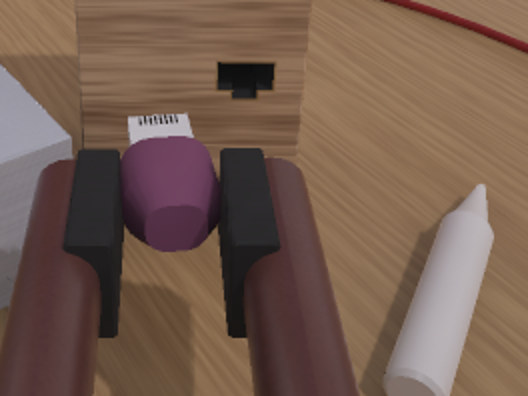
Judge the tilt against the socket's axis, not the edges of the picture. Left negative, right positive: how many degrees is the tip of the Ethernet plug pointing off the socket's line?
-6°
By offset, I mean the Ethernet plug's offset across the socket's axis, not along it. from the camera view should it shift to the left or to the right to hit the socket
to the right
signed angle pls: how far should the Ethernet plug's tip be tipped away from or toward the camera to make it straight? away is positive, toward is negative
-6°
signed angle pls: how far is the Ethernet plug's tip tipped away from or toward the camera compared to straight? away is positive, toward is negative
+6°
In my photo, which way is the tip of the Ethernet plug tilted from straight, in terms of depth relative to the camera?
Away from the camera
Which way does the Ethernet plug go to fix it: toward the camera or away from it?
Toward the camera, 1.3 mm.
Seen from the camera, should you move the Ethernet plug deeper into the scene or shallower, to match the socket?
Shallower
